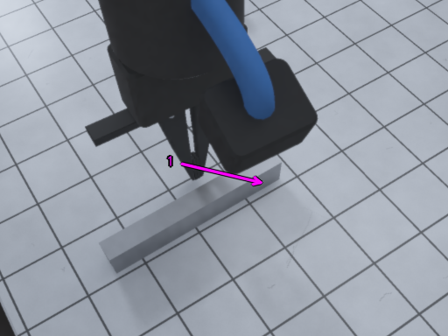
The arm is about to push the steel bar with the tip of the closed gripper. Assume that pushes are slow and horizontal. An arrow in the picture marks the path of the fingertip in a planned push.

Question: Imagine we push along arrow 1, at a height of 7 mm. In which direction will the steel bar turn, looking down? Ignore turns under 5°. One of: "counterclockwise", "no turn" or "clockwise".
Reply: clockwise
